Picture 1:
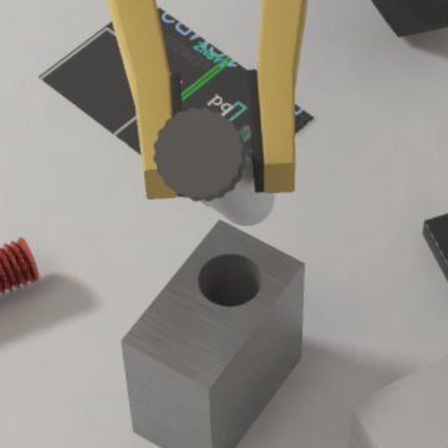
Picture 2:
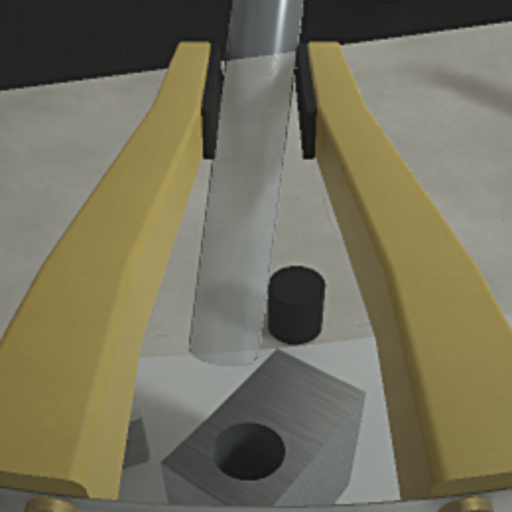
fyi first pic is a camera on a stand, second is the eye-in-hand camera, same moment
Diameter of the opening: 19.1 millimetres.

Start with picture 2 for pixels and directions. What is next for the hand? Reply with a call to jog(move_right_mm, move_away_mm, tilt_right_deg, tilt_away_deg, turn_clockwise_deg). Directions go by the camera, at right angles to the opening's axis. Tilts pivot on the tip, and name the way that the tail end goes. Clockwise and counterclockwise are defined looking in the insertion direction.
jog(5.3, -0.4, -9, -31, 0)
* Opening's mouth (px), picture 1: x=230, y=280
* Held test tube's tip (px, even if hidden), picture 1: x=246, y=198
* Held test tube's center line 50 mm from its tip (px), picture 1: x=226, y=179
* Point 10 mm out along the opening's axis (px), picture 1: x=229, y=260
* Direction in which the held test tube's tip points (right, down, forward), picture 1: [0.09, -0.01, 1.00]
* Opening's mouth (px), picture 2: x=248, y=450
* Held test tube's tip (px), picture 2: x=222, y=356
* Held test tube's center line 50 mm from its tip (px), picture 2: x=251, y=135
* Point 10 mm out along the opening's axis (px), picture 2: x=248, y=430
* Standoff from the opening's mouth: 39.3 mm
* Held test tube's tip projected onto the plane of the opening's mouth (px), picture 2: x=228, y=450
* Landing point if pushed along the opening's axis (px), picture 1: x=248, y=279
